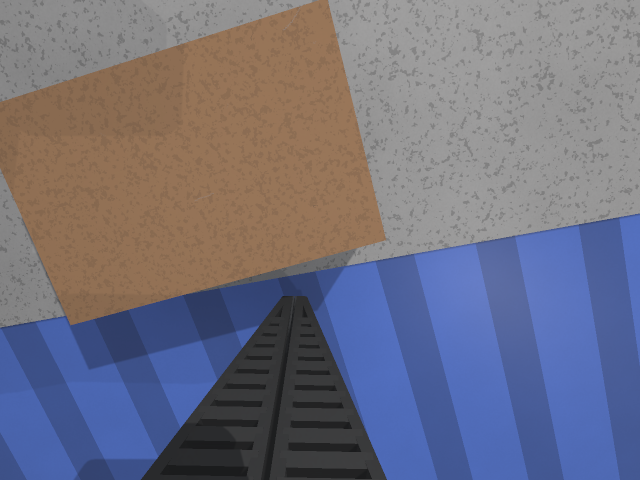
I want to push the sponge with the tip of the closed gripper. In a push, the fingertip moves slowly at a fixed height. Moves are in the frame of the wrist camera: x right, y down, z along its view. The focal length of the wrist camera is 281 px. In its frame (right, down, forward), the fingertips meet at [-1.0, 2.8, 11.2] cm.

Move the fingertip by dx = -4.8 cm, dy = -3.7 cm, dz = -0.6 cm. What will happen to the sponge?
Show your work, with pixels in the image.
The push goes from [295, 311] to [166, 216].
In the image, it goes mostly left.
The center of mass is at [206, 179]. Projected to the push's height, it's at [211, 180].
The push's line passes below the center of mass.
Pushing left, below the center of mass, turns it clockwise.
Answer: It slides, and turns clockwise by about 25° (seen from above).

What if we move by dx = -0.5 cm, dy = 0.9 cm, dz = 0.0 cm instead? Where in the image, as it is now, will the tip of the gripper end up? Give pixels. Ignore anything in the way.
[284, 333]

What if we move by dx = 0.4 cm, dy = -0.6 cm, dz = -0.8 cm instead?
[304, 301]
